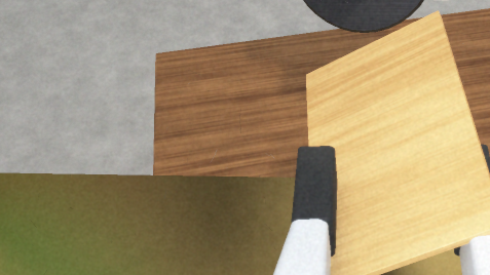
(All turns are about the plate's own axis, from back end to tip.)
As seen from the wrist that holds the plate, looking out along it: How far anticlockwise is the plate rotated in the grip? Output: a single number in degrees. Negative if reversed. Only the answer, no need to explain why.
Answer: 28
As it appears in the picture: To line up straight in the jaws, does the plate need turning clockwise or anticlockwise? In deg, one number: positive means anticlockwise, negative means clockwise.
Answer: -28
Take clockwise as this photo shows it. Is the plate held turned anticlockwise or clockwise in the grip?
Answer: Anticlockwise
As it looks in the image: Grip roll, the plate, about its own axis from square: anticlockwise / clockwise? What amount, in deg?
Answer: Anticlockwise, 28 deg
